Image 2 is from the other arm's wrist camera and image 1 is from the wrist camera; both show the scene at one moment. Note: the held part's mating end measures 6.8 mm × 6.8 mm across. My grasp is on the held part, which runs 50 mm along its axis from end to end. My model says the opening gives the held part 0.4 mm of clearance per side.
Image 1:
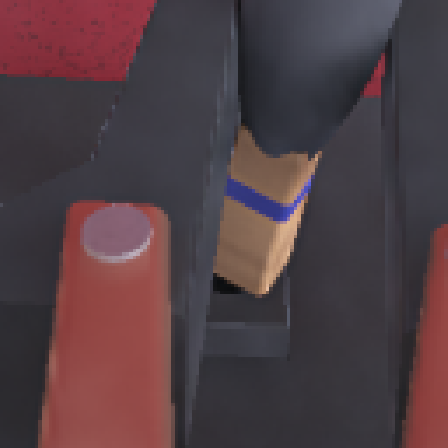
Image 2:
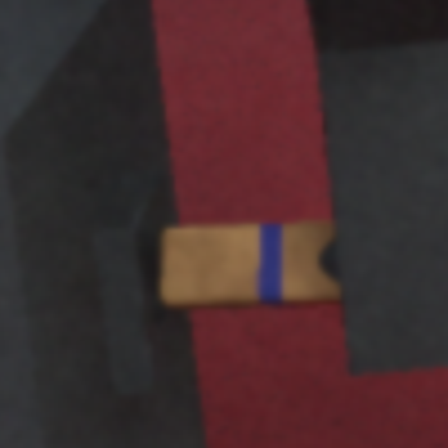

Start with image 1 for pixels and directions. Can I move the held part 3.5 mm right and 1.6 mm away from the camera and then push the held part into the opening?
Not yet. That move goes the wrong way. Swing the held part's tail end 7 degrees left, pivoting on its leading end. Turn it 27 degrees counterclockwise, as seen from its tail end. Move the held part 3.5 mm left and 1.6 mm away from the camera. Then push it straight in.

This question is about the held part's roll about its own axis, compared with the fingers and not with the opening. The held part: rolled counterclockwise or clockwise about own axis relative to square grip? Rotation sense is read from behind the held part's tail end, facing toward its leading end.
clockwise

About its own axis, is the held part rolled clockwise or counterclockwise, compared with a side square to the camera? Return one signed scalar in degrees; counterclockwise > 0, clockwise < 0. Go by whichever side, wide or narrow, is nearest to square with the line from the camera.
-14
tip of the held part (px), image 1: (246, 260)
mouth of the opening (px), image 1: (210, 262)
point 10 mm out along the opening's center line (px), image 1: (219, 180)
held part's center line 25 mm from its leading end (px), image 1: (306, 48)
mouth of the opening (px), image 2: (159, 277)
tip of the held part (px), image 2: (174, 269)
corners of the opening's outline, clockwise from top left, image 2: (162, 222), (171, 301), (156, 334), (146, 252)
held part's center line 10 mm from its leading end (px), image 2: (280, 265)
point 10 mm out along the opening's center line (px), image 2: (267, 269)
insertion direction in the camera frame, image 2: [-0.99, 0.09, 0.08]
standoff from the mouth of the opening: 2.2 mm
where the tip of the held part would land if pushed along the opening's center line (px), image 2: (150, 271)
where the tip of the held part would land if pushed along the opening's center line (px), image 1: (244, 278)
